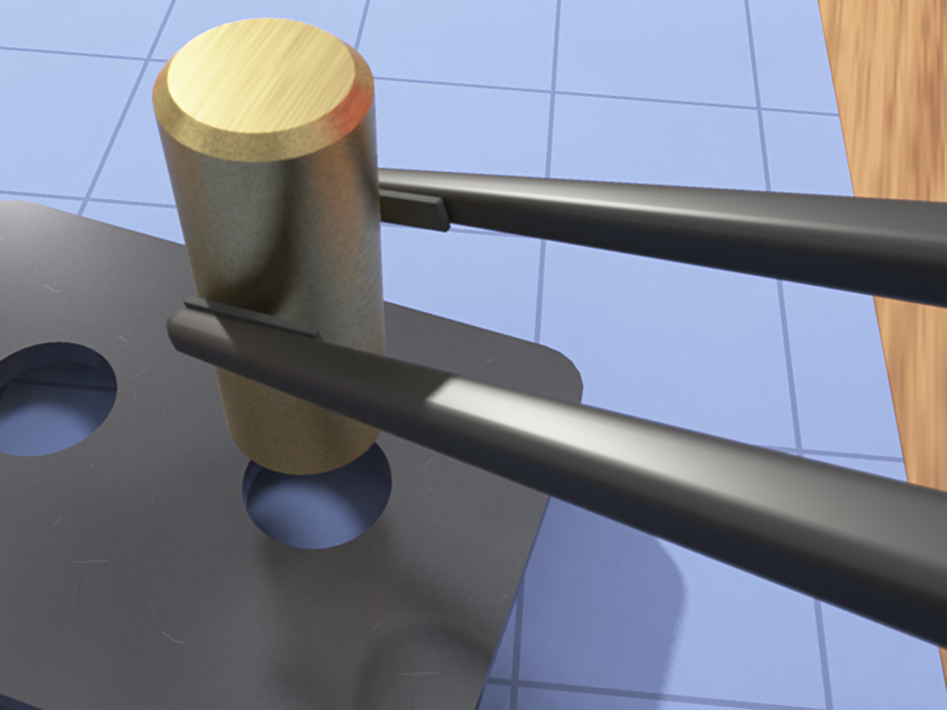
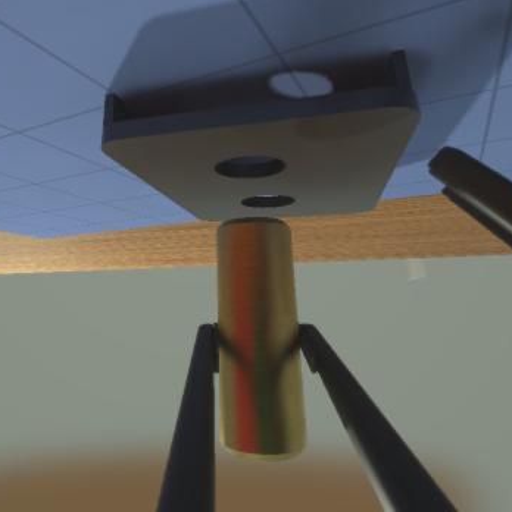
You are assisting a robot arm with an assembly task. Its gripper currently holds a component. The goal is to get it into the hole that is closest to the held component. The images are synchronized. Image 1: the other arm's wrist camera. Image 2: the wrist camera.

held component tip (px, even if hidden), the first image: (308, 415)
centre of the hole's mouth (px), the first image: (317, 482)
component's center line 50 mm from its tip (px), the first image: (272, 152)
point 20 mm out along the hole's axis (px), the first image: (307, 408)
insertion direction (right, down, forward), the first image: [-0.03, 0.63, 0.78]
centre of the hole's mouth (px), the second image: (250, 168)
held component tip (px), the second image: (252, 223)
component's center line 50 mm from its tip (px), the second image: (261, 403)
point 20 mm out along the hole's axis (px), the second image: (252, 228)
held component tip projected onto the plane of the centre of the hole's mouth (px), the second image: (249, 168)
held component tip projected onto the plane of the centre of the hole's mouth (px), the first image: (318, 482)

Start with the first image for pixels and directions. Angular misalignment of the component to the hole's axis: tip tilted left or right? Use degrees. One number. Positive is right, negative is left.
0

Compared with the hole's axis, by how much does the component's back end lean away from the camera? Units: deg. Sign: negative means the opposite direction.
0
